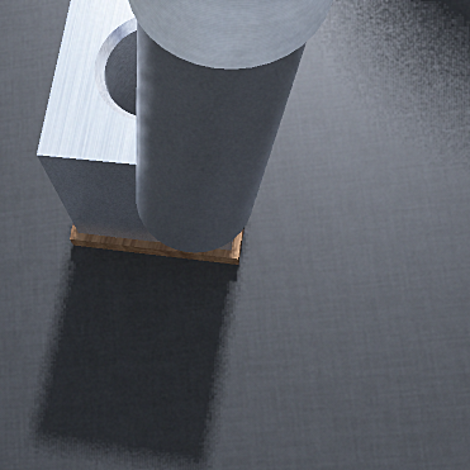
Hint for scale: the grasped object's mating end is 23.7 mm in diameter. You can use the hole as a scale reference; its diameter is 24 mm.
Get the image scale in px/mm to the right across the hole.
4.5

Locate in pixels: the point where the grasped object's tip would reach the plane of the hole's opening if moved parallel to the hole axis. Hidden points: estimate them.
(197, 214)

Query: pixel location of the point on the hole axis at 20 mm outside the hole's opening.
(144, 13)

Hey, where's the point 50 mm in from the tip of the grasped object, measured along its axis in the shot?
(215, 64)

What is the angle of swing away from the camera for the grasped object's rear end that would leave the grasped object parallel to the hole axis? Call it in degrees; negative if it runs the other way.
+1

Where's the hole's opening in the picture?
(155, 65)

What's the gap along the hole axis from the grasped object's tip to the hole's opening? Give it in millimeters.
9 mm

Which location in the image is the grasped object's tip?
(194, 197)

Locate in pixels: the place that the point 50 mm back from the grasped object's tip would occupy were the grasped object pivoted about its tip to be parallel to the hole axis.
(170, 66)

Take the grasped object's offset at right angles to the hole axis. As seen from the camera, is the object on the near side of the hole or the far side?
near

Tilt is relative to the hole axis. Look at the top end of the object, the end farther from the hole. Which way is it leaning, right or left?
Right

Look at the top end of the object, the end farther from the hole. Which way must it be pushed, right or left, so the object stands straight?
Left

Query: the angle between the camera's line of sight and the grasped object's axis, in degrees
24 degrees

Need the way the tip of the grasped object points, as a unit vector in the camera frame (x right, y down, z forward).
[0.05, 0.29, 0.96]
